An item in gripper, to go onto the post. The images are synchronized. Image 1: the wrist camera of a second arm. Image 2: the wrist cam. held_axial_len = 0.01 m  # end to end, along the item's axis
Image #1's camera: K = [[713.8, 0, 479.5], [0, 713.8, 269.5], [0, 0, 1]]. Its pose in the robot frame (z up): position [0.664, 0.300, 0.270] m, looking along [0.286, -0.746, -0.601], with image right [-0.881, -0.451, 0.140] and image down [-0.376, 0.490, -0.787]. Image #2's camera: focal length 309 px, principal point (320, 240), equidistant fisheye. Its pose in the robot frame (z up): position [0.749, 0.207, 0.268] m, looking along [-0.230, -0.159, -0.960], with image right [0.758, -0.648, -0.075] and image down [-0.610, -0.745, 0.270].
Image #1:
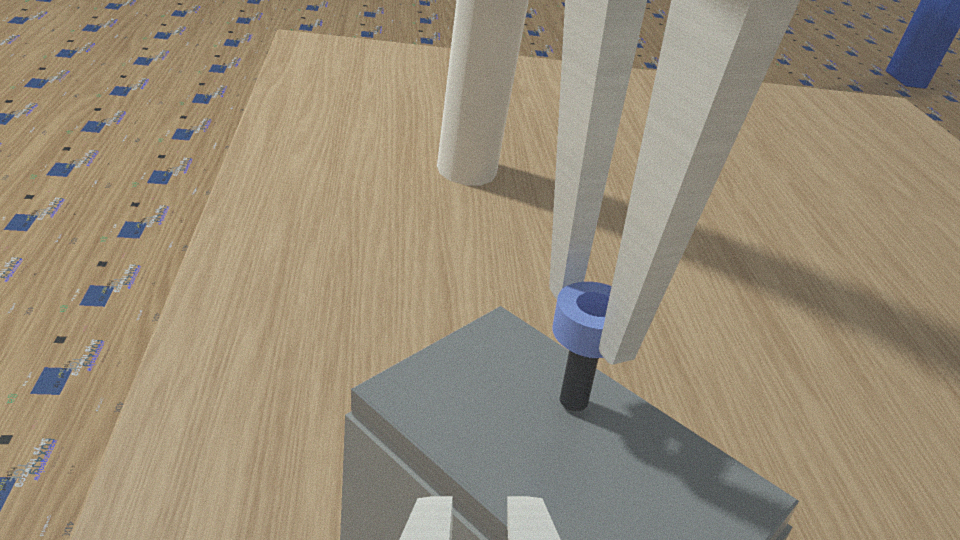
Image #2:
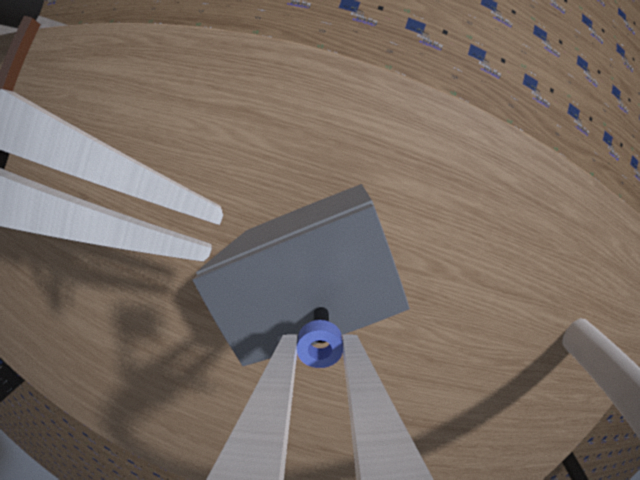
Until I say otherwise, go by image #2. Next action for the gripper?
It's lined up and straight, so slide it straight on.

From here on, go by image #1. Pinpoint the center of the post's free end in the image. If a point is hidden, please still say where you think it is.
(588, 332)

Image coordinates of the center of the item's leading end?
(590, 333)

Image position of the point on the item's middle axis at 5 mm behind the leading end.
(593, 318)

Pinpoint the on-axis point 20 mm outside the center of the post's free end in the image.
(601, 272)

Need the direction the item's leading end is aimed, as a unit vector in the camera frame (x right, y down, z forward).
[-0.08, 0.83, 0.56]

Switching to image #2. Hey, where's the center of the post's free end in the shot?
(321, 338)

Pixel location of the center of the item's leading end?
(319, 338)

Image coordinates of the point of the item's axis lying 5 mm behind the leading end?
(319, 344)

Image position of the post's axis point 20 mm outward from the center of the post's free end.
(321, 362)

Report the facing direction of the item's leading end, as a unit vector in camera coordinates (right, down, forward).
[0.00, -0.24, 0.97]

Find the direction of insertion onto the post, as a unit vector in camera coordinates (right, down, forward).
[0.00, -0.24, 0.97]

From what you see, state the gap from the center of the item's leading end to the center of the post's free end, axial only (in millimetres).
0 mm

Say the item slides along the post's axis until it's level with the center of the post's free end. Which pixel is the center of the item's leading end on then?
(319, 338)

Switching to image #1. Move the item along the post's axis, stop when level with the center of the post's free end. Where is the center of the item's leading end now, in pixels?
(590, 333)
